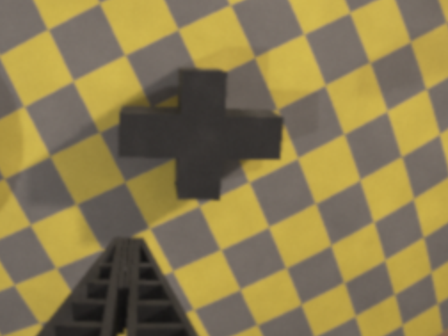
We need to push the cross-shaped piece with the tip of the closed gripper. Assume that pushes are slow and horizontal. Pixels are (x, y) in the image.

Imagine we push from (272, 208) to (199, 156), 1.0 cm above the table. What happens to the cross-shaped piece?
It slides, and turns clockwise by about 15° (seen from above).
